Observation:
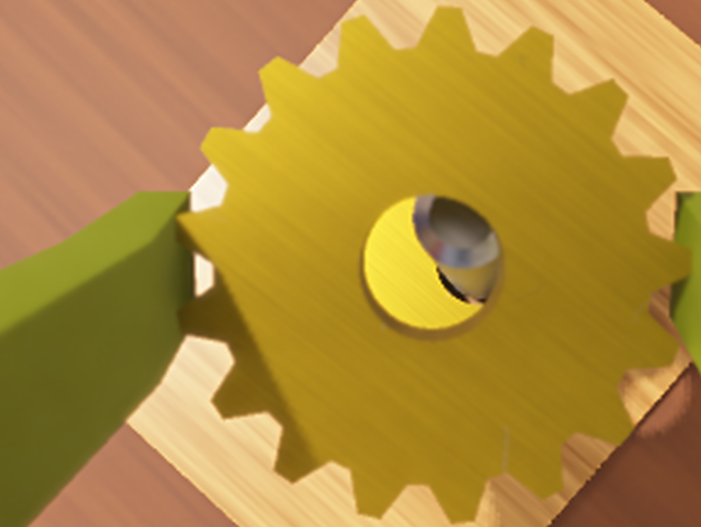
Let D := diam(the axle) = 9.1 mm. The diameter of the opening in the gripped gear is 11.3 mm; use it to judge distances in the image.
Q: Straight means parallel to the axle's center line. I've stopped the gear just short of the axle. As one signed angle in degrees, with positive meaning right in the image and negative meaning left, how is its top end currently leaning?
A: 4°

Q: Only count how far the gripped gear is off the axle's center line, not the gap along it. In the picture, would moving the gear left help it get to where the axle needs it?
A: No

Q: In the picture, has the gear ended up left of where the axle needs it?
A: Yes

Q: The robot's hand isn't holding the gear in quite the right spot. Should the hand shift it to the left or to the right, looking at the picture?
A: It should shift it to the right.

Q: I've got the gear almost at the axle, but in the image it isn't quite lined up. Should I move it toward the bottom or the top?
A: top

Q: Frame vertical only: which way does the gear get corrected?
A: Toward the top

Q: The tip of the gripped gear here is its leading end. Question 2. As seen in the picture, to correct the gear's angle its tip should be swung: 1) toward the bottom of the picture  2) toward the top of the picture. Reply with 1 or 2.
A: 1

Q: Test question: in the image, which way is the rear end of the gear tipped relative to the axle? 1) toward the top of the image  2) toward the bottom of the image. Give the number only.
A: 2
